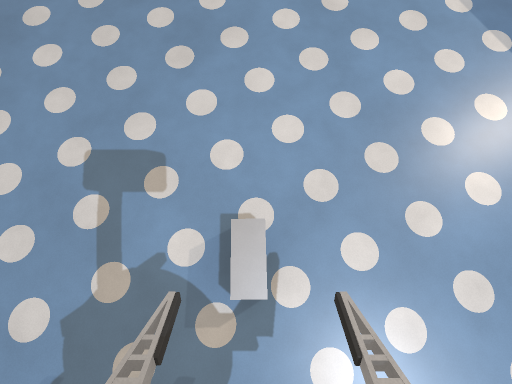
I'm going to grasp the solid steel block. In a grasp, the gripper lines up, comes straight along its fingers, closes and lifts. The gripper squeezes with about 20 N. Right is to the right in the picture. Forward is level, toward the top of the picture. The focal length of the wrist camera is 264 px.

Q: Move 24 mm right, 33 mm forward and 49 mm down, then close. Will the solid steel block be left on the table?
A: Yes.

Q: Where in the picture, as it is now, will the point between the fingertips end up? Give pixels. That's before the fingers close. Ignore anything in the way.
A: (292, 240)

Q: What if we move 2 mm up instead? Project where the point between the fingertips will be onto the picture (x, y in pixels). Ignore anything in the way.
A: (257, 296)

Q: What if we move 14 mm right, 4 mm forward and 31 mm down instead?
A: (281, 285)
